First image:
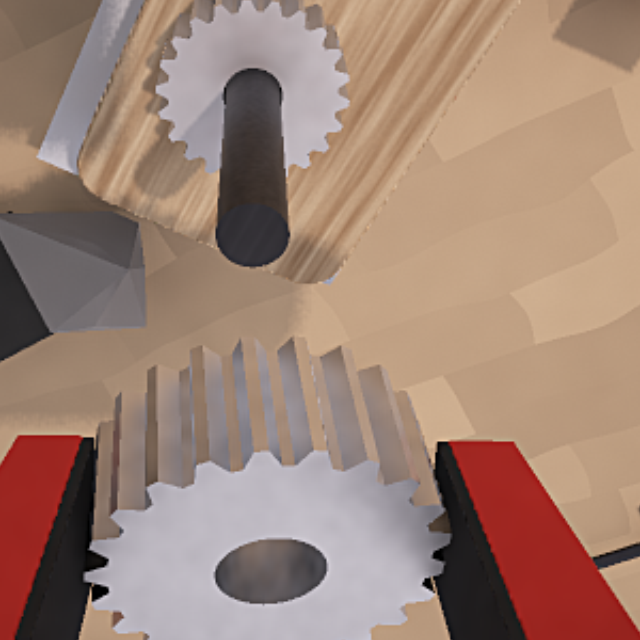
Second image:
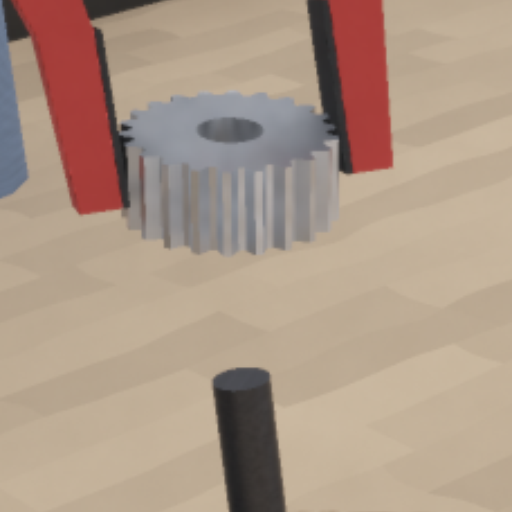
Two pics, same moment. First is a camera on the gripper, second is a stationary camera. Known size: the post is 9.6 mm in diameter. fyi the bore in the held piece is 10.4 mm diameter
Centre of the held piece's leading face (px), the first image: (257,456)
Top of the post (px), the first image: (252,236)
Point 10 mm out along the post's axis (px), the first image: (252,278)
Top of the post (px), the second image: (241,378)
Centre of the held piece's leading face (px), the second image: (230,211)
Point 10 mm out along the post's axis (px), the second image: (234,322)
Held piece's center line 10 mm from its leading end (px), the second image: (230,151)
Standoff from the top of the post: 31.7 mm
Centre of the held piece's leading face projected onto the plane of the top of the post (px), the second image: (253,395)
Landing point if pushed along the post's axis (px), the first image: (256,285)
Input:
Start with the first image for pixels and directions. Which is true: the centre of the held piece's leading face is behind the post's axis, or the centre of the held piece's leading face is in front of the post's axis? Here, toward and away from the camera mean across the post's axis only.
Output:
Behind
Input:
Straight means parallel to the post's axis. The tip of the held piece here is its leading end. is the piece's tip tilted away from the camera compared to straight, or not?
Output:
no
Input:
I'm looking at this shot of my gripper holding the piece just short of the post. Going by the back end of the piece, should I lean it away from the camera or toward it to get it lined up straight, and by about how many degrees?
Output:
Toward the camera, 5°
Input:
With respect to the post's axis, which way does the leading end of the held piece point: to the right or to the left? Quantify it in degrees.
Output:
Left, 5 degrees
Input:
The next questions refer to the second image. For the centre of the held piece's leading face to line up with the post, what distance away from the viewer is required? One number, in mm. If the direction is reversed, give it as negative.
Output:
7.6
